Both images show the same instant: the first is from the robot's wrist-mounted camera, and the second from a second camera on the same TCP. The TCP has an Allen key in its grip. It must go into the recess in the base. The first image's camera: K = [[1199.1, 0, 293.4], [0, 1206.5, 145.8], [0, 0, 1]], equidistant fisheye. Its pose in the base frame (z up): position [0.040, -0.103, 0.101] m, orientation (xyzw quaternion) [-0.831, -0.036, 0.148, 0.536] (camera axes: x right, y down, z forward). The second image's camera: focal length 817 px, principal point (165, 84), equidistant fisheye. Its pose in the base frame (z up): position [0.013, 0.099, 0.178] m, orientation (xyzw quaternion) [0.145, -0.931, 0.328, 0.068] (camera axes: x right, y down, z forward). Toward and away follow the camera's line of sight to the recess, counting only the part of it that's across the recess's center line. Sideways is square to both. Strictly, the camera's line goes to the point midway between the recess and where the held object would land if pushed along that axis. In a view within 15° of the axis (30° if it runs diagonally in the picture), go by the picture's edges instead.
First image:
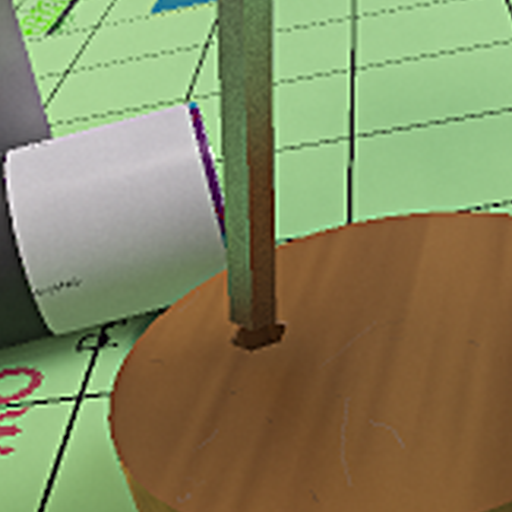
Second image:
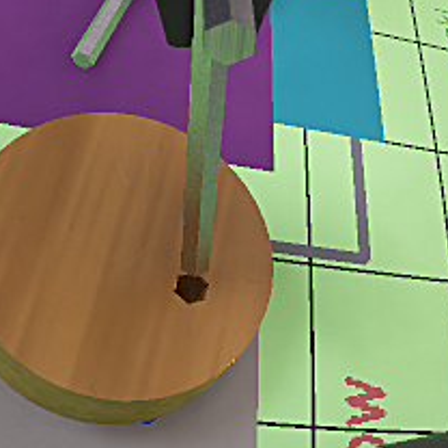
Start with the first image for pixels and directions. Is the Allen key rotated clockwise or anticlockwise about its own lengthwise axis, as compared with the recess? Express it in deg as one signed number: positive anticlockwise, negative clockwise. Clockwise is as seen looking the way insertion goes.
11
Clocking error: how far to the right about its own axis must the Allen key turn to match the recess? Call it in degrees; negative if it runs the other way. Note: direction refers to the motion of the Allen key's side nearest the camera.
-11
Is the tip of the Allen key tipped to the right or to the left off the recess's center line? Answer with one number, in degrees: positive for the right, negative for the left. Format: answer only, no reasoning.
-10
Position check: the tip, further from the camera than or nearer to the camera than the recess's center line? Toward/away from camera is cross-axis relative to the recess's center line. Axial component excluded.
nearer
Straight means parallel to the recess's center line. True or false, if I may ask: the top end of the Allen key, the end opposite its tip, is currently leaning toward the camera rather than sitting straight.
True
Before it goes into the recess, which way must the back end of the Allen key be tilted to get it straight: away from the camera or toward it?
The back end must be tilted 13° away from the camera.
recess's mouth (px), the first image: (259, 333)
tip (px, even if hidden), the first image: (253, 314)
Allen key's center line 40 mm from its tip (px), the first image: (245, 30)
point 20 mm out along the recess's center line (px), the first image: (223, 196)
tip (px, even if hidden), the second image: (194, 265)
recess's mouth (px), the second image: (191, 287)
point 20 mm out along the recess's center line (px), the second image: (216, 247)
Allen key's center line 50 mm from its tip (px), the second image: (207, 87)
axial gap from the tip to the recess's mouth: 4.7 mm
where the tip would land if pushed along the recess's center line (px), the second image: (189, 274)
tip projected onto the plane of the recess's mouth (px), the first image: (261, 345)
